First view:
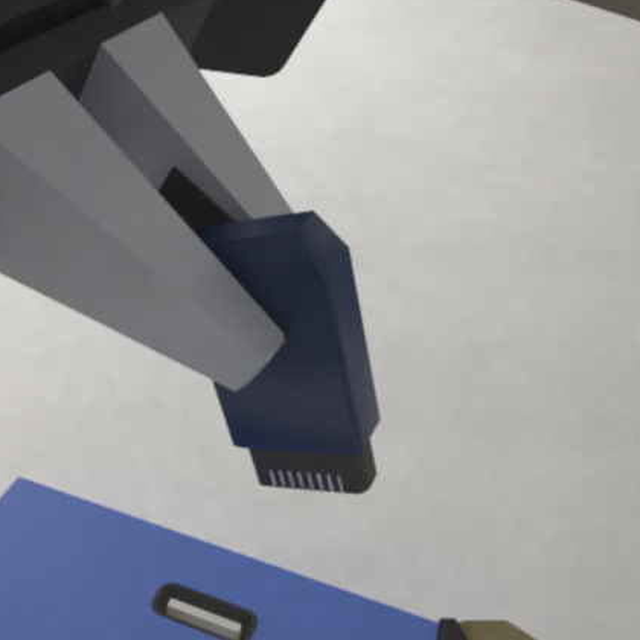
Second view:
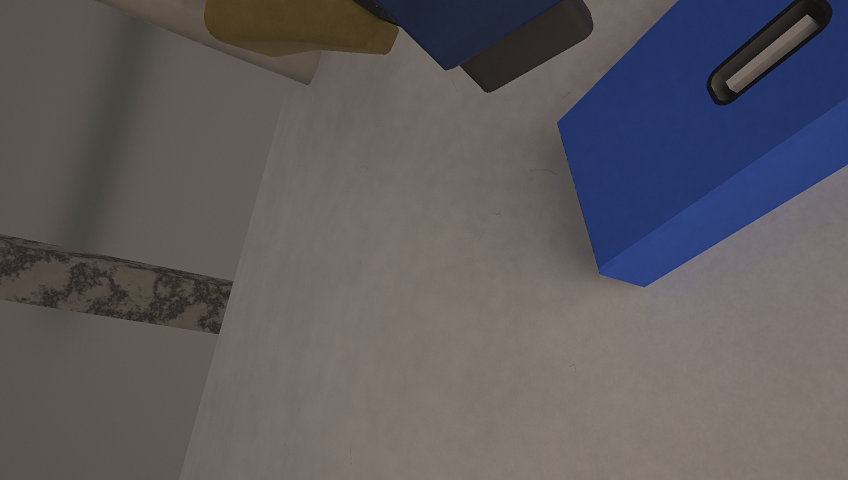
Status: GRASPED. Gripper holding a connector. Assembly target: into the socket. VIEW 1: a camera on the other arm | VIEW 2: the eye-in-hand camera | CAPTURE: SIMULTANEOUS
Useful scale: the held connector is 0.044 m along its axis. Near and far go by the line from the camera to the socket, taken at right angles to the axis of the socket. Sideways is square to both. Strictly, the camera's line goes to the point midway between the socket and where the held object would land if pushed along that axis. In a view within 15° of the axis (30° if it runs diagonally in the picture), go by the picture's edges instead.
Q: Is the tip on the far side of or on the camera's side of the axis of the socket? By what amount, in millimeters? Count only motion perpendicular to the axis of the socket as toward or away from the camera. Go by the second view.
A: 0.5 mm to the far side

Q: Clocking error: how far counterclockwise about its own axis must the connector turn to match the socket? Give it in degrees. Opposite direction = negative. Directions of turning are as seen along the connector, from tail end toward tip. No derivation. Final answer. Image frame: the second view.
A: 5

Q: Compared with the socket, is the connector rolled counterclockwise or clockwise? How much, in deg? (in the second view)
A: 5° clockwise

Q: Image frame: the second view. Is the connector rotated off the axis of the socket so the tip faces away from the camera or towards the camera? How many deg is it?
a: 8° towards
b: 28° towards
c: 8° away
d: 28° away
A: c

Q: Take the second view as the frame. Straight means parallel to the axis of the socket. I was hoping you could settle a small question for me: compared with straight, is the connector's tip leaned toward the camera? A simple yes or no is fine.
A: No

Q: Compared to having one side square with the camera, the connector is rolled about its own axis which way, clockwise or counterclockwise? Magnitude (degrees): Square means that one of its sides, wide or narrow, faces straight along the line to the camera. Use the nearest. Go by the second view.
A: 19° clockwise

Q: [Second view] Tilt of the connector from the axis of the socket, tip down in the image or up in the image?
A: Down

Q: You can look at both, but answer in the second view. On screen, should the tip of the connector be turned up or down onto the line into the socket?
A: up
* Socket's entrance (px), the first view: (204, 612)
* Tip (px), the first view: (316, 478)
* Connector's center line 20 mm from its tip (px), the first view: (290, 378)
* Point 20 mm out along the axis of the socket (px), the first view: (208, 552)
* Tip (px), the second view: (534, 53)
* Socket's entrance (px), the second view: (763, 51)
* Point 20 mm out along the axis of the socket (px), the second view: (692, 6)
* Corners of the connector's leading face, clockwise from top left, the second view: (481, 69), (589, 5), (596, 34), (484, 97)
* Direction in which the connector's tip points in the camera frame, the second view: [0.63, 0.40, 0.66]
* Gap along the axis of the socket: 41.7 mm
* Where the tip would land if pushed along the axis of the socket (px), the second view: (699, 133)
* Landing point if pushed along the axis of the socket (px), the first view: (286, 619)
